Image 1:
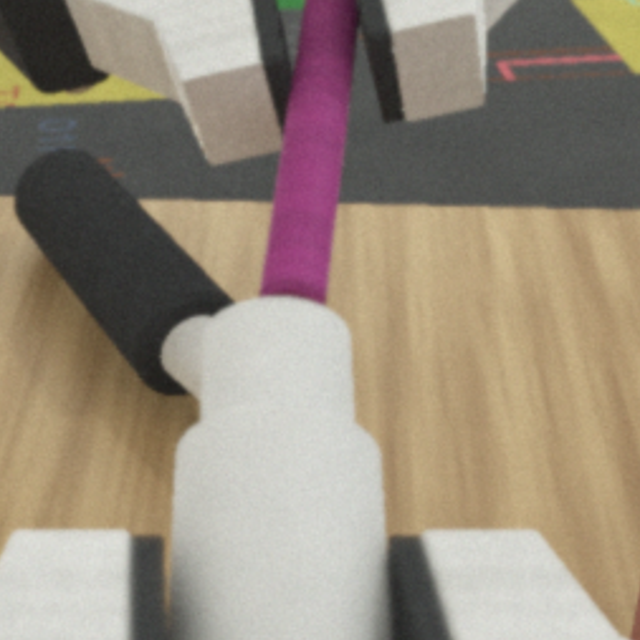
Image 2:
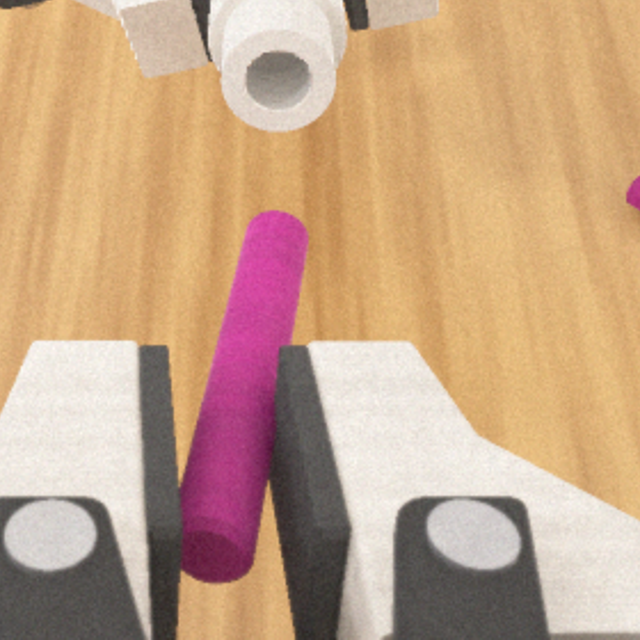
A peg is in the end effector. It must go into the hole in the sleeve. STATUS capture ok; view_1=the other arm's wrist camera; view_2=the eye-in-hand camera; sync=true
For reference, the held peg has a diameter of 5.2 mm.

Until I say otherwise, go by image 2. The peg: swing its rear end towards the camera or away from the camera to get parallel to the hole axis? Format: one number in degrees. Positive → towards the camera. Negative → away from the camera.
-1

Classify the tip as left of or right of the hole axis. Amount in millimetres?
0.4 mm left

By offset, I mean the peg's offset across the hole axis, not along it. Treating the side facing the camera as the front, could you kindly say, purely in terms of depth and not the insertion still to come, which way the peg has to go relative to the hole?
Toward the front

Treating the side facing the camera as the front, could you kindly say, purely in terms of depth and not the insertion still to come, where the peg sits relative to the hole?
Behind it

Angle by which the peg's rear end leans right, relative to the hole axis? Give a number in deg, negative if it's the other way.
-7
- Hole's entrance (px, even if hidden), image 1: (276, 340)
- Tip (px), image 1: (291, 305)
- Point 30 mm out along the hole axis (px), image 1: (274, 40)
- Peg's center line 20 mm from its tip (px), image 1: (317, 116)
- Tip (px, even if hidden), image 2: (277, 234)
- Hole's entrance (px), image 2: (278, 81)
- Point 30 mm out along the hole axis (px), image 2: (284, 285)
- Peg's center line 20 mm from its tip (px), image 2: (244, 389)
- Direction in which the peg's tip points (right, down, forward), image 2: [0.22, -0.43, 0.87]
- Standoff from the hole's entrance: 9.7 mm
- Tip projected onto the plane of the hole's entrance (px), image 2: (276, 174)
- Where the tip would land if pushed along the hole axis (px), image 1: (293, 412)

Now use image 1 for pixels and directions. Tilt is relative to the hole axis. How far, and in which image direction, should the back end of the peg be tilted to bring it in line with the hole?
7° to the left

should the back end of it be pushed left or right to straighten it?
left

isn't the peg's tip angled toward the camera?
no

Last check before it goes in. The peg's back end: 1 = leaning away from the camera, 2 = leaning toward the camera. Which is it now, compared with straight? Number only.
2

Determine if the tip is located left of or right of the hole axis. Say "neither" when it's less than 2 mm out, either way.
neither

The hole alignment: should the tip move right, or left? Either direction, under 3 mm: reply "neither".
neither
